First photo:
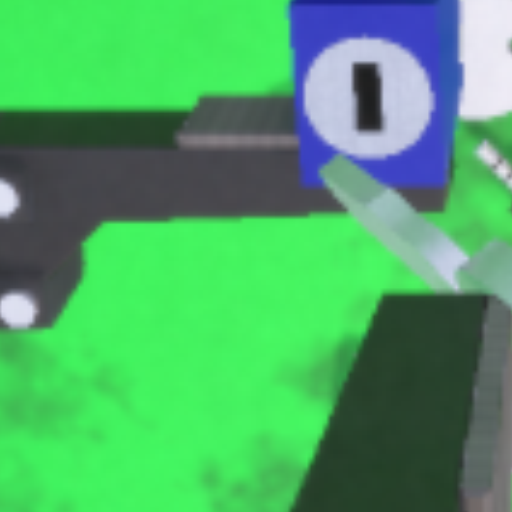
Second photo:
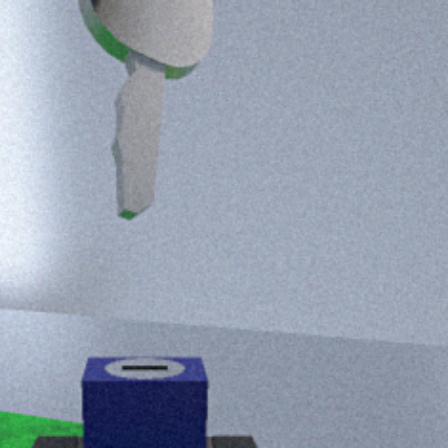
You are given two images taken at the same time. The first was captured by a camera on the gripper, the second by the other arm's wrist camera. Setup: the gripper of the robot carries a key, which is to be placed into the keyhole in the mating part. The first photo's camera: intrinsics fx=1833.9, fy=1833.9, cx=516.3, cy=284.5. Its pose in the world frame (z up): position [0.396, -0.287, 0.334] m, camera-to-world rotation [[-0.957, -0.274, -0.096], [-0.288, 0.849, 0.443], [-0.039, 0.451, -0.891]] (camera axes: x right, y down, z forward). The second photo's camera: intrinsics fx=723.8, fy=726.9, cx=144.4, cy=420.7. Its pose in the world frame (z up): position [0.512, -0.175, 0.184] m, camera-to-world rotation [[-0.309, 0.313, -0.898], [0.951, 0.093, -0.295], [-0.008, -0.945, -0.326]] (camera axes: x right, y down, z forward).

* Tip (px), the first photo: [334, 170]
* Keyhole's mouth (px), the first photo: [367, 98]
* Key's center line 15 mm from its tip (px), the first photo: [413, 239]
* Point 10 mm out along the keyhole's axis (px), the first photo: [356, 134]
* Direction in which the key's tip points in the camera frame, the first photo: [-0.53, -0.45, 0.72]
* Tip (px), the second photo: [127, 214]
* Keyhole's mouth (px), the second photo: [144, 368]
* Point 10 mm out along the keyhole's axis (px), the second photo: [144, 310]
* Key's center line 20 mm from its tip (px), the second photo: [137, 108]
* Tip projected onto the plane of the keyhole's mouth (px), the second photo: [128, 368]
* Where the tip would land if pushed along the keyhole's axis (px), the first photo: [365, 73]

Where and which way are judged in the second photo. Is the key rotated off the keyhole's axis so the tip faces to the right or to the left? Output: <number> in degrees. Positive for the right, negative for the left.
-5

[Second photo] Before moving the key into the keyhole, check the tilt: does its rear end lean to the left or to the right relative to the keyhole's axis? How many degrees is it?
5° right

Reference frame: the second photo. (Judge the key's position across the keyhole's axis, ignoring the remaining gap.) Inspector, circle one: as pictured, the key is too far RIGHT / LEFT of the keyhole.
Left

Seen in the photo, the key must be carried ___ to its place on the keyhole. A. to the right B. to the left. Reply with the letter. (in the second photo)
A

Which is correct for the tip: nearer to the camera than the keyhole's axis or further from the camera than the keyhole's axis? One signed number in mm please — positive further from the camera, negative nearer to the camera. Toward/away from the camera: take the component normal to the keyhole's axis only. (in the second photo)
-0.1

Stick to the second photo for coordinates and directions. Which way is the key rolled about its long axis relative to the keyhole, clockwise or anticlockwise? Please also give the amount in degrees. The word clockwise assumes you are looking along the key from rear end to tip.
26° anticlockwise

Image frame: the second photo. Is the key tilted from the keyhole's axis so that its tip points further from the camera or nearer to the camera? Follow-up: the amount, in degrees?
34° nearer

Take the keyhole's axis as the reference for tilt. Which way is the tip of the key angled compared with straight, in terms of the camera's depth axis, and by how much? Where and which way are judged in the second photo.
Toward the camera, 34°
